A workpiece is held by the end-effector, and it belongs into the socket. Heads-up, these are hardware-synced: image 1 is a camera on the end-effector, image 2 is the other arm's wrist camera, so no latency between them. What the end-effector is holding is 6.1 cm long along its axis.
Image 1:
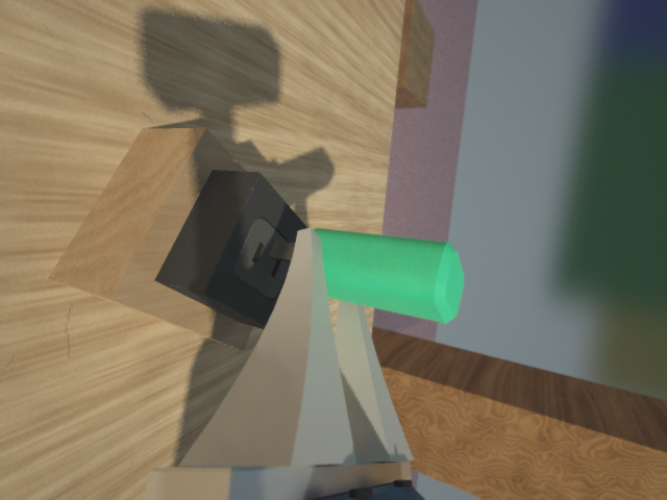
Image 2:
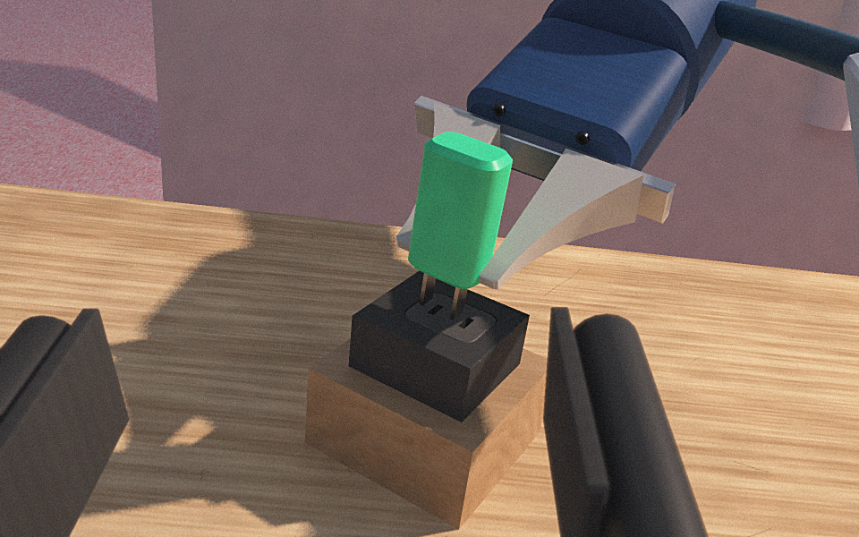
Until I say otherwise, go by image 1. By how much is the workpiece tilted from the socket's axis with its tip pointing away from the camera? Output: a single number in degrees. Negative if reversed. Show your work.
Tip at x=281, y=257
50 mm back along its center line: x=416, y=279
If it were straight, that would be at x=418, y=281
The difference has a component of 1.5 px toward the camera
At about 0.87 px/mm, that's 1.5 / 0.87 = 1.7 mm
Its rear end leans asin(1.7 / 50) = 2° that way, so its tip points away from the camera
So: 2
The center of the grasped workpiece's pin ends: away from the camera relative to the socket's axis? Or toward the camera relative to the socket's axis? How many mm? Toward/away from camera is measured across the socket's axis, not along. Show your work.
Image 1: tip at x=281, y=257, socket at x=267, y=260
Image 2: tip at x=440, y=309, socket at x=450, y=316
Let g be the gap along the axis, d the offset away from image 1's camera, and s the offset downward in image 1
s ≈ -2.1 mm
In image 1 it looks 4.6 mm out along the axis: 0.79 g + 0.61 d + 0.01 s = 4.6
In image 2 it looks -3.8 mm across the axis (right is positive): -0.99 d + 0.14 s = -3.8
Solving: g = 3.1 mm, d = 3.5 mm
So: Away, 3.5 mm
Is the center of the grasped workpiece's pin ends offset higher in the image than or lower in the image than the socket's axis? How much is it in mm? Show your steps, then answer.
Tip at x=281, y=257, socket at x=267, y=260
Gap along the axis ≈ 3.2 mm
Pushed straight in, it lands at x=274, y=255
Its miss has a component of 5.8 px up in the image
Scale that way ≈ 2.79 px/mm
Offset = 5.8 / 2.79 = 2.1 mm
So: Higher, 2.1 mm
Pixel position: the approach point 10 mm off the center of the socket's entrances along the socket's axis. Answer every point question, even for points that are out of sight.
x=290, y=264
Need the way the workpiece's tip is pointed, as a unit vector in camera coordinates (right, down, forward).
[-0.86, -0.12, 0.49]
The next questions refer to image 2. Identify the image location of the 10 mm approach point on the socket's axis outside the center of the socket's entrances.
x=454, y=292
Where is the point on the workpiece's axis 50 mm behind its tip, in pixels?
x=463, y=178
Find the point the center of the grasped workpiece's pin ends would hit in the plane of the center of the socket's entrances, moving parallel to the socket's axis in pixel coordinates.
x=439, y=317
